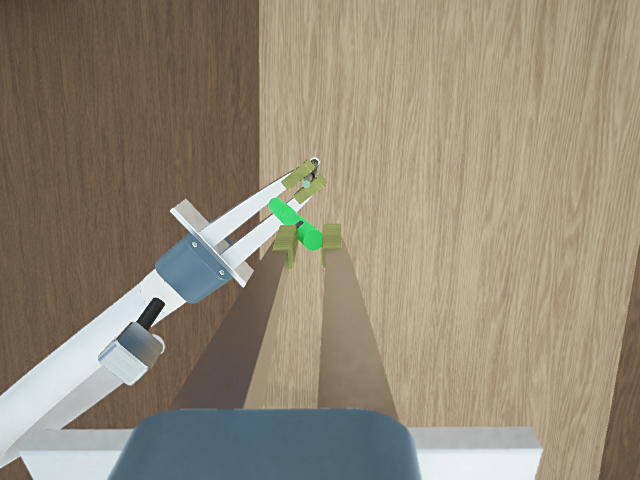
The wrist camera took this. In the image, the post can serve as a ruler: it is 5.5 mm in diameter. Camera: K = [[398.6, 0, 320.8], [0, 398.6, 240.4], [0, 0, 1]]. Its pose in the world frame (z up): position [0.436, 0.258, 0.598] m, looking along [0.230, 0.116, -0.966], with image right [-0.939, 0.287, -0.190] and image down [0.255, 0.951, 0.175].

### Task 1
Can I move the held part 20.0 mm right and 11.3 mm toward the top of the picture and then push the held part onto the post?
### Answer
No. Swing the held part's back end 19° left and 3° toward the bottom of the picture, pivoting on its leading end. Then make that move, and slide it straight on.
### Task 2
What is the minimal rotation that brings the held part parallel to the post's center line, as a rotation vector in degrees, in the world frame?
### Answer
[3, 19, -3]
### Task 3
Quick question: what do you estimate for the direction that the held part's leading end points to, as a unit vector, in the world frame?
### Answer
[0.42, -0.23, -0.88]
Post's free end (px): (306, 184)
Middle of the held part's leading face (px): (275, 204)
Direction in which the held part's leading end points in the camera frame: [-0.30, -0.26, 0.92]
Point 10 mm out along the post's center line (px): (305, 187)
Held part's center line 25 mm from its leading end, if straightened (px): (269, 214)
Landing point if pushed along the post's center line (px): (278, 199)
